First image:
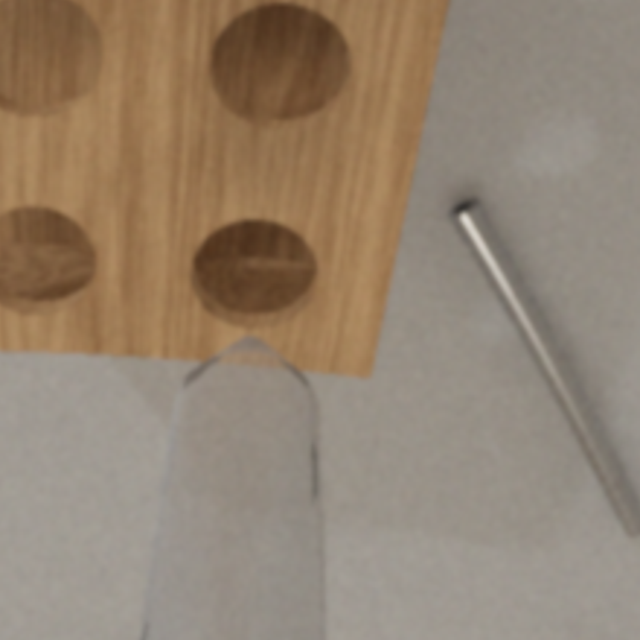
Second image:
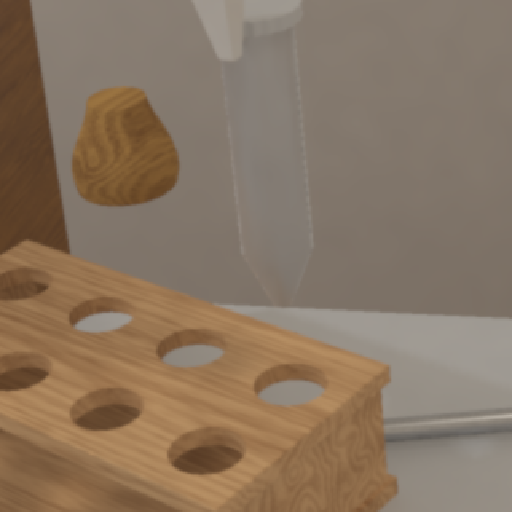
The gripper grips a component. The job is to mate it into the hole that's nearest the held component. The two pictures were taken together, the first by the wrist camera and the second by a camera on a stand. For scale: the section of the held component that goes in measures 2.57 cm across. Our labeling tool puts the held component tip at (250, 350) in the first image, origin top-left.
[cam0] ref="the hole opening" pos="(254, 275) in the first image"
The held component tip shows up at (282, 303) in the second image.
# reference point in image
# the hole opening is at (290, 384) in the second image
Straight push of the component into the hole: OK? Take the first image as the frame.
Yes. It's lined up and straight, so slide it straight in.
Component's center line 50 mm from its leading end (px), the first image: (240, 508)
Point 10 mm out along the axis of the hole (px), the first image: (253, 295)
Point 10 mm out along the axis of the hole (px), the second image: (288, 361)
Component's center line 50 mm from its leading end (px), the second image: (270, 180)
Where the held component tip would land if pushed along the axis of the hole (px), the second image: (290, 383)
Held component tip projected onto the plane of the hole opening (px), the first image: (255, 274)
